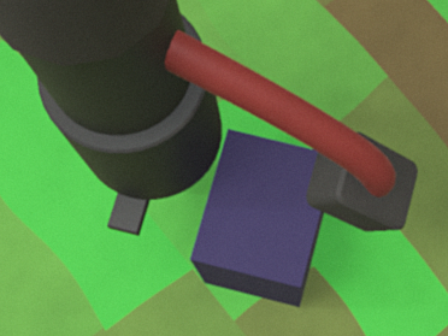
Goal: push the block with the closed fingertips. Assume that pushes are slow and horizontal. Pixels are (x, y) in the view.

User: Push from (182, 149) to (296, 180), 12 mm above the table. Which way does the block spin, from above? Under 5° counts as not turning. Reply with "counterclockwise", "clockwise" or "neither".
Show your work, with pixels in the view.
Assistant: In the view, it goes mostly right.
The center of mass is at (265, 223). Projected to the push's height, it's at (267, 232).
The push's line passes above the center of mass.
Pushing right, above the center of mass, turns it clockwise.
Answer: clockwise
